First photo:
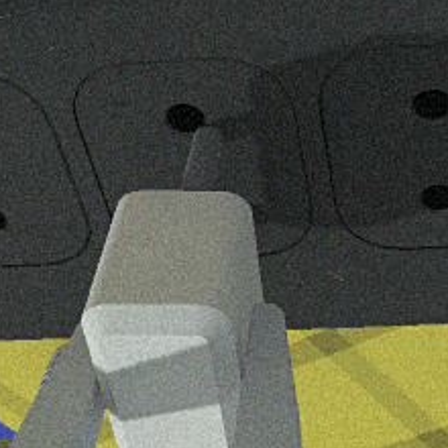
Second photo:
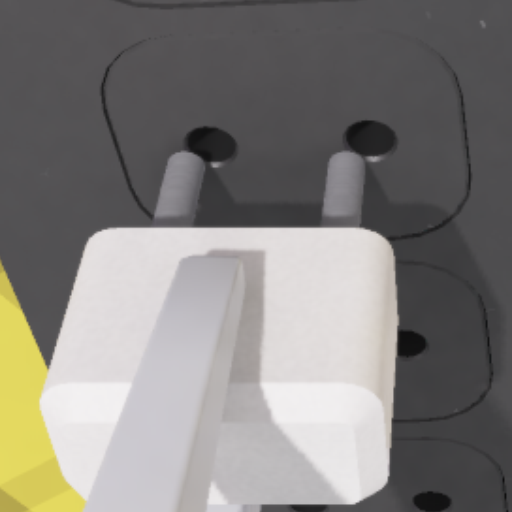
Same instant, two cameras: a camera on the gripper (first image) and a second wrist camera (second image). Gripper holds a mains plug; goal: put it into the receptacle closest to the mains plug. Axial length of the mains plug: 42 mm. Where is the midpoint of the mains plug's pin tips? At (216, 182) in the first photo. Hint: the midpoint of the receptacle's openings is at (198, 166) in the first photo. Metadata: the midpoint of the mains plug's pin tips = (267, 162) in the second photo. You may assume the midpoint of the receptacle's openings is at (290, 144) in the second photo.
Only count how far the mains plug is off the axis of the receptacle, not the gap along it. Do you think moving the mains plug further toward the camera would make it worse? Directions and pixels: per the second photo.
No
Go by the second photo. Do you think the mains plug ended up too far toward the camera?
No
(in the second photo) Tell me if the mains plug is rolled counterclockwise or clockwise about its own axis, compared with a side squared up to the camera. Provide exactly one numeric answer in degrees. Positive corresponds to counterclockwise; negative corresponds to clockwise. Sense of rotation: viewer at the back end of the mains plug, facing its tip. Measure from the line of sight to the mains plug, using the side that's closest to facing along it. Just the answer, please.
+13
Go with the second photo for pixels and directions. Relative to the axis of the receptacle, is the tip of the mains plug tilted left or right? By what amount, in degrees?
Left, 1°
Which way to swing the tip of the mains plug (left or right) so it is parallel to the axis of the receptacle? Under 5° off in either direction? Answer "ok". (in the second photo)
ok
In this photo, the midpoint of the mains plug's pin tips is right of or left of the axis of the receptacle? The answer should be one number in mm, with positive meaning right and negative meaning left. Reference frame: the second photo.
-2
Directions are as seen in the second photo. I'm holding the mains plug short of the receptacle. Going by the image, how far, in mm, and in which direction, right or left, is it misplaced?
2 mm, left
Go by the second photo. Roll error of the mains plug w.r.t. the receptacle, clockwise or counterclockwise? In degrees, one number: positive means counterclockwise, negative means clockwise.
-4
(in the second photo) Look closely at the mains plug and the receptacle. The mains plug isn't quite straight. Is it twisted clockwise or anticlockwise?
clockwise
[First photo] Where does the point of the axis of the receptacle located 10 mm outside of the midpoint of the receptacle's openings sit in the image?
(187, 212)
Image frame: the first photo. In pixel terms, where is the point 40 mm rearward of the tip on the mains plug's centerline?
(171, 389)
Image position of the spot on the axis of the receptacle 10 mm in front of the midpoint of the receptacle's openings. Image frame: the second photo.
(278, 204)
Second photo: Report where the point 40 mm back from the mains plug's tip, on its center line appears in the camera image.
(218, 443)
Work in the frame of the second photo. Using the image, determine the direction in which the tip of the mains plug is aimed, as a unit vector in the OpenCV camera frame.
[0.01, -0.65, 0.76]
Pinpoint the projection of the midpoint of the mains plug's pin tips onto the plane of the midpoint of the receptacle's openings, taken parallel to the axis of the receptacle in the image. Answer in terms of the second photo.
(267, 159)
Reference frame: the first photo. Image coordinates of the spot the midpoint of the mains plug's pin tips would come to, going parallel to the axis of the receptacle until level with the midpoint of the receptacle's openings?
(216, 180)
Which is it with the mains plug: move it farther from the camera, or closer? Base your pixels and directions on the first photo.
Move it closer to the camera, 2 mm.
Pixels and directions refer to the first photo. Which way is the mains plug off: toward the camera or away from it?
Away from the camera, 2 mm.
